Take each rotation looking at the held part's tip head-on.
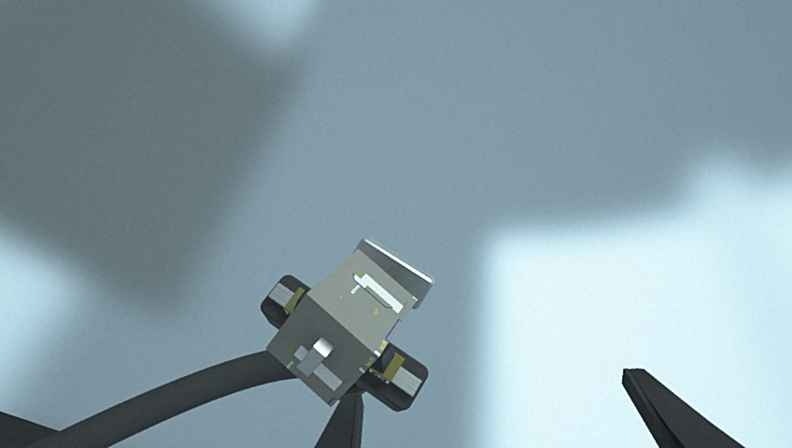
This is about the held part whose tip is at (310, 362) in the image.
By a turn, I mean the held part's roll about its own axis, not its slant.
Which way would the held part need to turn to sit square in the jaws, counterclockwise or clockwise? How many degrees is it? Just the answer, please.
9° counterclockwise
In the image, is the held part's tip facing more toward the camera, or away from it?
toward
